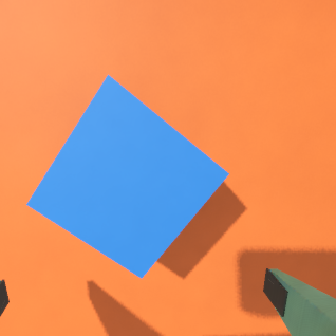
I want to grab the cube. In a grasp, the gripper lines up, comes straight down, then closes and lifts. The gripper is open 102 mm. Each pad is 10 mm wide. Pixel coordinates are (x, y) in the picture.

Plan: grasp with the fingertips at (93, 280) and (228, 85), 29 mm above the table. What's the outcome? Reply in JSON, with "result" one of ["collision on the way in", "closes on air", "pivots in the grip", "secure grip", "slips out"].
{"result": "secure grip"}
